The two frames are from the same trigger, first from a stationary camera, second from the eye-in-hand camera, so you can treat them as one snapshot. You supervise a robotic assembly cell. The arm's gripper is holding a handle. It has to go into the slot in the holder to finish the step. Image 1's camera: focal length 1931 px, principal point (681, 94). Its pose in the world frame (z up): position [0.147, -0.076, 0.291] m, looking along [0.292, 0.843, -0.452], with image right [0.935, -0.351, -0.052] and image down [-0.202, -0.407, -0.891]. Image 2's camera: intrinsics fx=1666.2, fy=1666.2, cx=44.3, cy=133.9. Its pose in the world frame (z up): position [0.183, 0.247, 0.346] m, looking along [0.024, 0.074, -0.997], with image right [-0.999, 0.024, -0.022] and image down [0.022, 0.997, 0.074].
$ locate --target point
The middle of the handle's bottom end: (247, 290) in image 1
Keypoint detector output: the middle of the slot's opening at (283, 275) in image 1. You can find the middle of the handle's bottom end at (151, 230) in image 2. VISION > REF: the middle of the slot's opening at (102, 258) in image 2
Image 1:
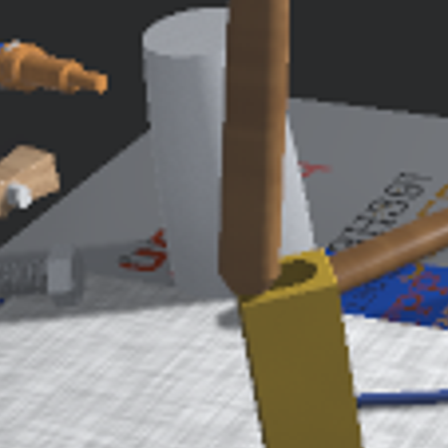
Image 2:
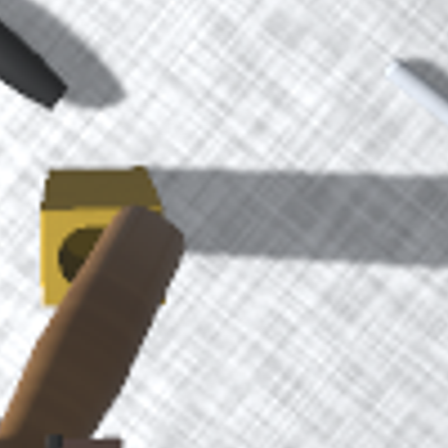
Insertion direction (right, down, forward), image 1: [0.05, 0.89, 0.45]
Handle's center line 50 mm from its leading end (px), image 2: (89, 346)
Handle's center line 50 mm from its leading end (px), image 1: (256, 61)
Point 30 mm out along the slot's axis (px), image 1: (262, 153)
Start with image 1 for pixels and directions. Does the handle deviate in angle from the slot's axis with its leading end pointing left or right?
Left
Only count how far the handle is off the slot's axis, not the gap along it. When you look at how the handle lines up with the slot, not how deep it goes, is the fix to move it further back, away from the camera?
Yes
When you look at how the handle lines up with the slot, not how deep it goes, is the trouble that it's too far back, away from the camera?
No
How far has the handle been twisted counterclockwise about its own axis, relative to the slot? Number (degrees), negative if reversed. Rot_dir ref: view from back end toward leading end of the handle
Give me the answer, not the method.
-32
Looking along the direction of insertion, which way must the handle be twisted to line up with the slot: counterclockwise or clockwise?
counterclockwise
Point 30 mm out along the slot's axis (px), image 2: (104, 288)
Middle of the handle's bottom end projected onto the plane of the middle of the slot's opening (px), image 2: (151, 229)
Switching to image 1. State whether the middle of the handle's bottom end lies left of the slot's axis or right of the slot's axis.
Left
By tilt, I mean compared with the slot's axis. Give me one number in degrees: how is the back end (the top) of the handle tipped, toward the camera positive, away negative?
-12°
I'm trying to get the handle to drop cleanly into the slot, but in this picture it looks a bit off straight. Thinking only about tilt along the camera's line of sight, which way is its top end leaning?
Away from the camera
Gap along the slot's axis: 1.0 mm
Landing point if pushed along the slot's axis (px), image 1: (248, 294)
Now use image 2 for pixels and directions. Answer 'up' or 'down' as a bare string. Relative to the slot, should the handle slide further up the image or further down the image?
down
